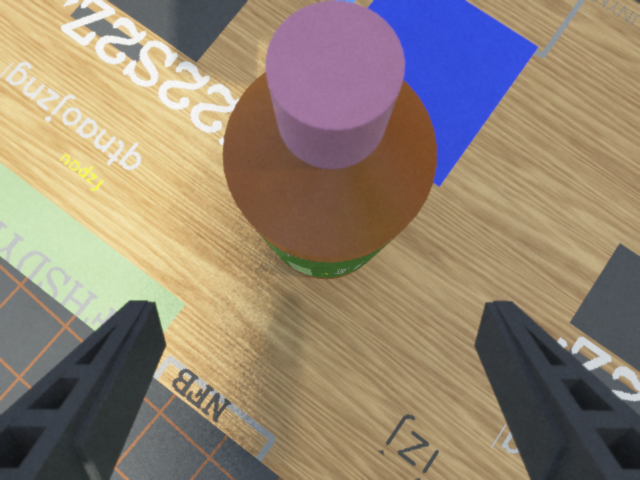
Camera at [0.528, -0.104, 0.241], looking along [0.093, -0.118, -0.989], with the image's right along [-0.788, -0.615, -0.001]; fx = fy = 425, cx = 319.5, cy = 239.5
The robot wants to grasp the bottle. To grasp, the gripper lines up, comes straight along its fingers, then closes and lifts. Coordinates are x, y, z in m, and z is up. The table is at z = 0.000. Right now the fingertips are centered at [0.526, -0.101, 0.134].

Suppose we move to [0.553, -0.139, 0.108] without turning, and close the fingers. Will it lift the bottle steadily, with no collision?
Yes
